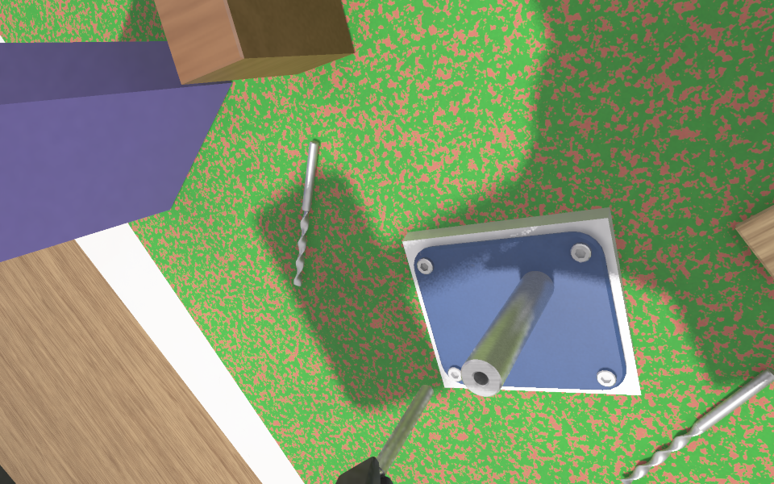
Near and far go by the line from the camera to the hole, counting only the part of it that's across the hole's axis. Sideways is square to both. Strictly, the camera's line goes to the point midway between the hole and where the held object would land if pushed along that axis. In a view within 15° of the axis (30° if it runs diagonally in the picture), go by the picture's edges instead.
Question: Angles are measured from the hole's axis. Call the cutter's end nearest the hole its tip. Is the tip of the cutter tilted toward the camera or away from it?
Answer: toward
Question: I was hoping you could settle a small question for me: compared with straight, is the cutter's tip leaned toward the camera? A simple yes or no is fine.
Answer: Yes
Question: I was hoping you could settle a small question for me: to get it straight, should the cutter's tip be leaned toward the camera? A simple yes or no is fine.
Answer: No
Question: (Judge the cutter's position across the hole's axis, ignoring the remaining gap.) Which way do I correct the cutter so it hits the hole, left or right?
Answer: right
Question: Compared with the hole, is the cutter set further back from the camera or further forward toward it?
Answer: Further back
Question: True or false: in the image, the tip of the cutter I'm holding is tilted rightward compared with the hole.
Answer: False
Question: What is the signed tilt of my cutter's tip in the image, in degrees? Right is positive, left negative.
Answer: -3°
